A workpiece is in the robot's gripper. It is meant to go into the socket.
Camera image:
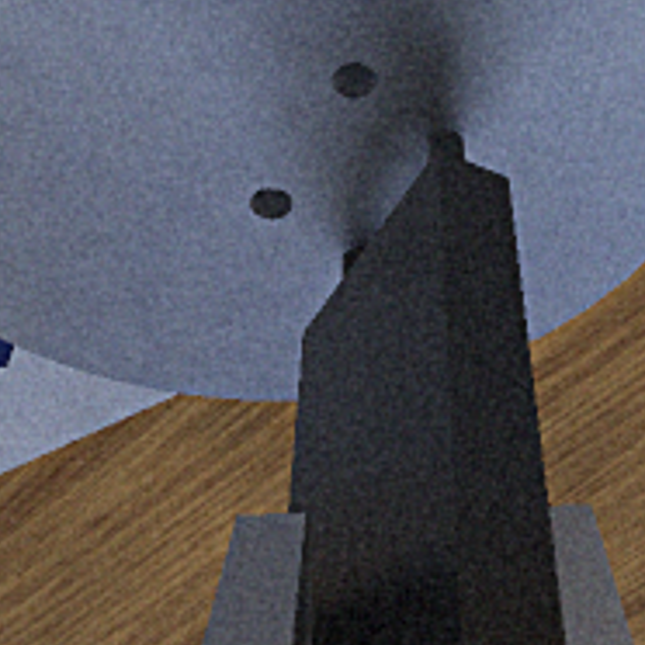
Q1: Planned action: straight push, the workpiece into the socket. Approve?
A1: Not yet. Shift the workpiece 10.8 mm left and 8.3 mm to the near side. Then push it straight in.
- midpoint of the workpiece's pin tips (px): (401, 199)
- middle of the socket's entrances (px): (311, 144)
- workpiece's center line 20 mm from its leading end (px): (402, 346)
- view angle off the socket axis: 44 degrees
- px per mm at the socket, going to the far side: 6.5

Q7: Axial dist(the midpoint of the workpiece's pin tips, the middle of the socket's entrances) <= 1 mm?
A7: yes
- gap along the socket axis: 0.2 mm
